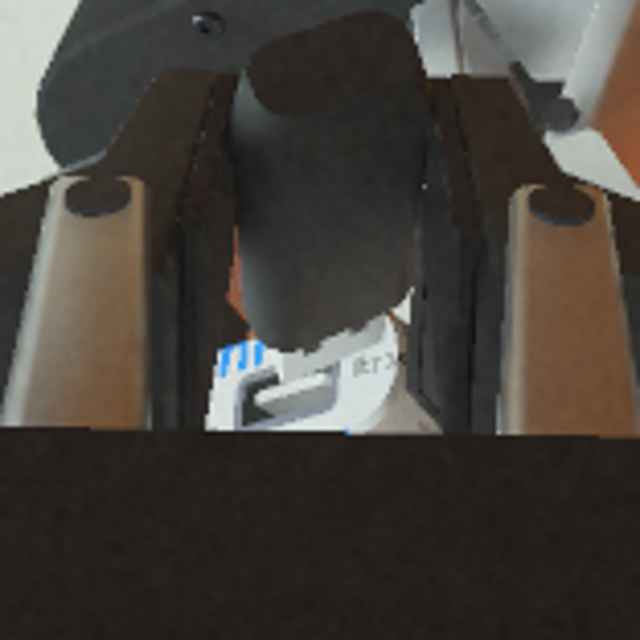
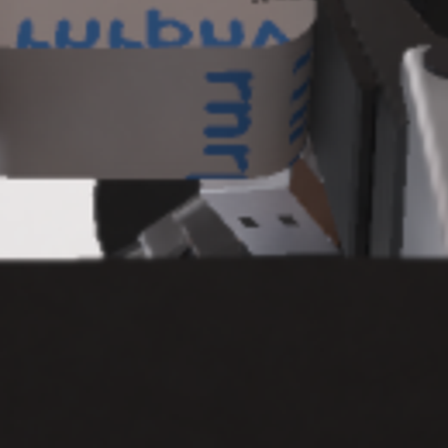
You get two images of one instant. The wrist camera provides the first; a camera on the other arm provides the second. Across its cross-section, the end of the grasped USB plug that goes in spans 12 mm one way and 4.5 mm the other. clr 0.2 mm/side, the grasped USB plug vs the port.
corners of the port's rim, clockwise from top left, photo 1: (244, 385), (331, 357), (330, 400), (240, 427)
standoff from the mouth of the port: 6.2 mm
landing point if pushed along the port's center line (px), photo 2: (247, 126)
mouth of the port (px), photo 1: (286, 392)
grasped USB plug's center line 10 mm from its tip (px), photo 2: (292, 225)
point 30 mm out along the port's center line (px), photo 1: (117, 270)
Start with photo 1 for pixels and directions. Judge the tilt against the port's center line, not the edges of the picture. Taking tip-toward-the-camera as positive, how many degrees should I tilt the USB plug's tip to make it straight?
29 degrees
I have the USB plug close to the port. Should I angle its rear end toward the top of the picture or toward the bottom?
Bottom
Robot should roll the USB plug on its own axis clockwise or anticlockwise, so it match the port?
clockwise
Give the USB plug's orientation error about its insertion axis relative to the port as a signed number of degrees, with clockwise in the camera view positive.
-25°
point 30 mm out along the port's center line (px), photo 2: (156, 327)
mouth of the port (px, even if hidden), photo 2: (158, 125)
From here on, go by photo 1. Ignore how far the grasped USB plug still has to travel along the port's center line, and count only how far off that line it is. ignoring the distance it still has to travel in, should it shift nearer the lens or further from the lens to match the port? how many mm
further from the lens, 7.3 mm
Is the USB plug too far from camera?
No
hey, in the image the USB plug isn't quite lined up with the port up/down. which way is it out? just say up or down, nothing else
up
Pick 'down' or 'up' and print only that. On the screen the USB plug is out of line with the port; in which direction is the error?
up
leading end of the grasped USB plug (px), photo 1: (326, 345)
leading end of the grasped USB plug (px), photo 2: (245, 170)
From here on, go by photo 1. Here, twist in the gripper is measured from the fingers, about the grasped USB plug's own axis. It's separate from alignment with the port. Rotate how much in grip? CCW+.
-25°
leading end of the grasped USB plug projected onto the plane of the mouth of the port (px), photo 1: (357, 369)
